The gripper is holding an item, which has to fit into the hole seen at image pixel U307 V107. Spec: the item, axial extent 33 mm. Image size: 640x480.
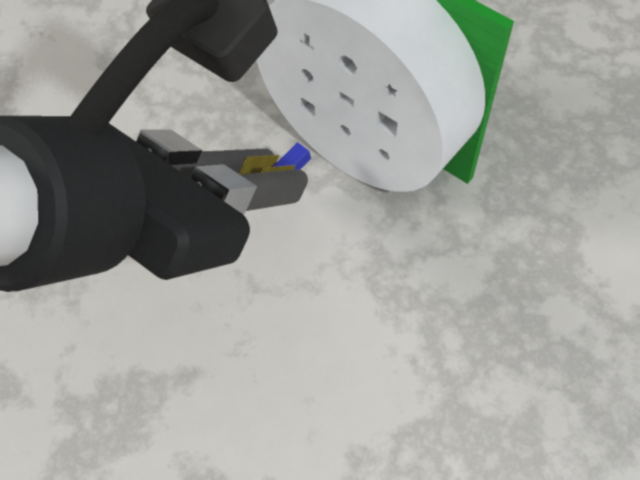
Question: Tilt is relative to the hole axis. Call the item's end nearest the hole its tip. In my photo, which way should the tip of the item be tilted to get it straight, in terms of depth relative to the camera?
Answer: Away from the camera

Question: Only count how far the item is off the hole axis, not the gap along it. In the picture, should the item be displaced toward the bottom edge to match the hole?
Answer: No

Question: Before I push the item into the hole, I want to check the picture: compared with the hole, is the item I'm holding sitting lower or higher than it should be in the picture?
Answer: lower

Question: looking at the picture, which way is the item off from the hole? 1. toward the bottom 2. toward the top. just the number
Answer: 1
